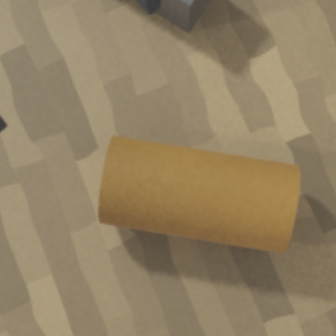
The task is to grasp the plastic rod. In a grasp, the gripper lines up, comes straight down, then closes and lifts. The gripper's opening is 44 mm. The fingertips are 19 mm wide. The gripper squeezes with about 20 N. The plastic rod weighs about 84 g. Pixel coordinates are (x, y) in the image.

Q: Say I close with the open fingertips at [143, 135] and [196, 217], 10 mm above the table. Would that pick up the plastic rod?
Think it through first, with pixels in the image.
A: Way in: a finger hits the plastic rod at [217, 198].
Answer: No.
